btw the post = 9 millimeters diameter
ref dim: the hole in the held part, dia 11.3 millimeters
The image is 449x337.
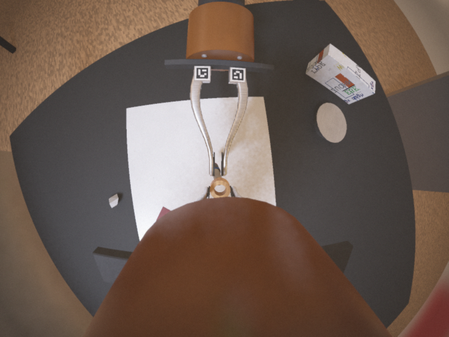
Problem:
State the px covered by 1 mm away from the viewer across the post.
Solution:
0.9

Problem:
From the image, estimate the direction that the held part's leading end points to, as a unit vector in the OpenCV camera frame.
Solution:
[-0.03, -0.23, 0.97]

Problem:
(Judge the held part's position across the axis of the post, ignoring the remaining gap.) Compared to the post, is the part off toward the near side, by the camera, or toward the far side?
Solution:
Toward the far side, 3 mm.

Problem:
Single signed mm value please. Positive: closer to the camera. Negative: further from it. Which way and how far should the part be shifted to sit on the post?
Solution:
3

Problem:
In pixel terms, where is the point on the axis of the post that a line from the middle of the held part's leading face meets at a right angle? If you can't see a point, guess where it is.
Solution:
(219, 183)

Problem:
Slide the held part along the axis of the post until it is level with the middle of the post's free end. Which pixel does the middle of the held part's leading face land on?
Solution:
(219, 184)

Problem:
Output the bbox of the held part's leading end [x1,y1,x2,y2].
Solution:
[210, 177, 229, 195]

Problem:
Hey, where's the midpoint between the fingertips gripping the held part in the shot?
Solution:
(219, 188)

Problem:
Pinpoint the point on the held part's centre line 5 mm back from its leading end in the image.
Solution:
(220, 188)

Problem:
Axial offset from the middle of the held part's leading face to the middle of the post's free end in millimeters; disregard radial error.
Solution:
Unclear from this far: probably 0 to 11 mm. A closer look would settle it.

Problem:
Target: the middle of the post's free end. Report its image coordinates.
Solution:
(219, 181)

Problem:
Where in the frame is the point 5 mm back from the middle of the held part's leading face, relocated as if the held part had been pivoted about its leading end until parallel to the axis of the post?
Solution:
(220, 188)

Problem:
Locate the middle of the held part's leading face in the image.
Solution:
(219, 186)
